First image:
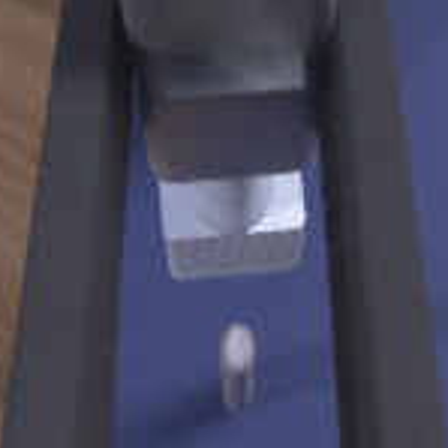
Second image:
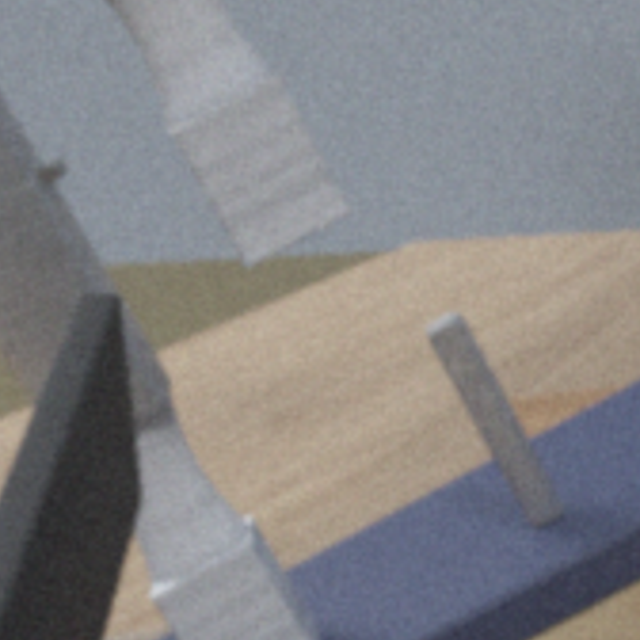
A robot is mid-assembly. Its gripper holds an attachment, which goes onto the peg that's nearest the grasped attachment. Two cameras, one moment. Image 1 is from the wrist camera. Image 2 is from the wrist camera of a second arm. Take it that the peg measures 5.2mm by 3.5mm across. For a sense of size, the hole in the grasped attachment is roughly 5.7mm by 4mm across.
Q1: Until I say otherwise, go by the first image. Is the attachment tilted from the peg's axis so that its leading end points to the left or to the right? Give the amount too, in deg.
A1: 0 deg

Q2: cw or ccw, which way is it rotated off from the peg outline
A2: ccw

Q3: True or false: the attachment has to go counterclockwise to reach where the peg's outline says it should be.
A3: False.

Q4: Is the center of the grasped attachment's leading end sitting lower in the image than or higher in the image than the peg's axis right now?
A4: Higher

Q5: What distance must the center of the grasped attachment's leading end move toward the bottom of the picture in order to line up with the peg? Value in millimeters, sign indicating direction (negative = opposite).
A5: 11

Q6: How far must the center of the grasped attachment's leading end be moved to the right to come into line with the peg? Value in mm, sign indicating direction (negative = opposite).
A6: 1

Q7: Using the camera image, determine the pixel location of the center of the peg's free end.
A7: (237, 347)

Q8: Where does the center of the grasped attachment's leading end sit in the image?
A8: (228, 203)

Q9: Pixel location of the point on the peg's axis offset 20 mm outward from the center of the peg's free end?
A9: (238, 310)

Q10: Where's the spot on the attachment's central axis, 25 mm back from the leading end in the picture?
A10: (227, 135)

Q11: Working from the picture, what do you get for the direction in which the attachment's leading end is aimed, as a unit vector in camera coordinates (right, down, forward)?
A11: [0.01, 0.34, 0.94]

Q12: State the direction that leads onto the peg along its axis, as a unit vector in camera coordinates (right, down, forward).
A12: [0.00, 0.35, 0.94]

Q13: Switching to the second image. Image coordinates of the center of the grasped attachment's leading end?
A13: (294, 235)

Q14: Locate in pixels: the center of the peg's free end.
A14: (441, 319)

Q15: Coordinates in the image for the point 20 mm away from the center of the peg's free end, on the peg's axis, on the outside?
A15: (365, 179)

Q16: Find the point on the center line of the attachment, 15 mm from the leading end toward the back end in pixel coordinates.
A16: (235, 126)

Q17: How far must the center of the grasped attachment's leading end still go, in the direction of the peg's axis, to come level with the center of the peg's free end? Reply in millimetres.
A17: 18 mm

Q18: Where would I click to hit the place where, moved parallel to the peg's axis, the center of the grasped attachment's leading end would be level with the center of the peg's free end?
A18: (365, 362)

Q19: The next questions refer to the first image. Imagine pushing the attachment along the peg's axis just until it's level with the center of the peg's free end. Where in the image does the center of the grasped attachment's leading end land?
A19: (229, 245)
